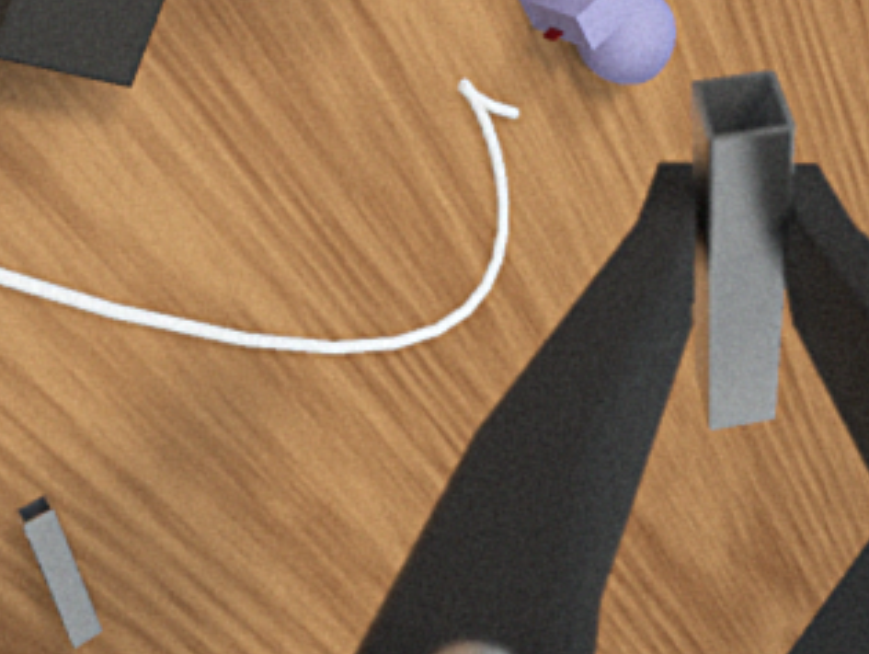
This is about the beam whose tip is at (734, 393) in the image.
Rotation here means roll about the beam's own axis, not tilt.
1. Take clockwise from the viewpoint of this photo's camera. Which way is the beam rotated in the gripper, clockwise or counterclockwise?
counterclockwise
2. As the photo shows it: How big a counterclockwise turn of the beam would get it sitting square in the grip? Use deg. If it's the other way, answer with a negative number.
-11
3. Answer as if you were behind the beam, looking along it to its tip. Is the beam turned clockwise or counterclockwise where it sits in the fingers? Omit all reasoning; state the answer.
counterclockwise
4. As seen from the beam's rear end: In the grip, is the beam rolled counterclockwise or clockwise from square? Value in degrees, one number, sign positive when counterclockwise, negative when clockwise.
11
